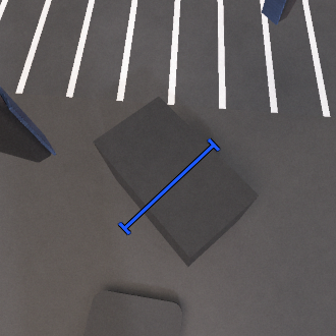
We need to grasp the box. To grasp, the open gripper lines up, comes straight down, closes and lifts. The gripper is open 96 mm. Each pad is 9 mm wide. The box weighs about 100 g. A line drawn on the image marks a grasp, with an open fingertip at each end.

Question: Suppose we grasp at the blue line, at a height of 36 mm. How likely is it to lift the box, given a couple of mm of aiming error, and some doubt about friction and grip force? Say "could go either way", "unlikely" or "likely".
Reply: likely
